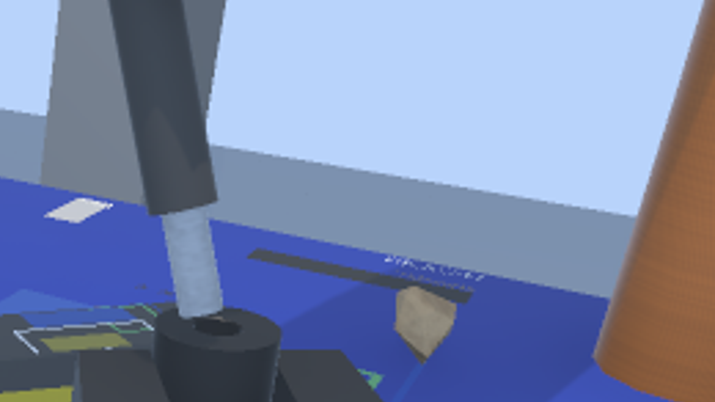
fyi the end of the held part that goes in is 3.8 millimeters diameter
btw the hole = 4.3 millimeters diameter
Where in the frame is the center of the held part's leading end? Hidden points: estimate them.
(201, 312)

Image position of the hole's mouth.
(217, 326)

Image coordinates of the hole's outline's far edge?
(218, 318)

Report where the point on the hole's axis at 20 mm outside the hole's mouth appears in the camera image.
(247, 103)

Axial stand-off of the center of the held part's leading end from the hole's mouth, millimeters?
2.7 mm

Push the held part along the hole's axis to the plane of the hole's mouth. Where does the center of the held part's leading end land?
(198, 341)

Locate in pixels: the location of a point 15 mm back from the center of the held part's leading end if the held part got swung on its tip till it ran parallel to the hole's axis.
(223, 140)

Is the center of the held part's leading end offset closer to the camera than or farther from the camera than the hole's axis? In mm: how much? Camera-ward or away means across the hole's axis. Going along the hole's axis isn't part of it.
4.0 mm closer

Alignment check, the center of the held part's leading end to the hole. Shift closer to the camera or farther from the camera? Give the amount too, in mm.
4.0 mm farther

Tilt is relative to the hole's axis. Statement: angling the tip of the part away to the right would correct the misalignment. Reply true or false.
false

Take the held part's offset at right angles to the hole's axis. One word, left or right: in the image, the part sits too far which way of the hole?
left

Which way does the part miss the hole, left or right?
left

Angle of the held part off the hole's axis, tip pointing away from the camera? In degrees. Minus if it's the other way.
-9.7

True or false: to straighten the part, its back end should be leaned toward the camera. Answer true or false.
true

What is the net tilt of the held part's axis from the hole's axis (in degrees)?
19.2
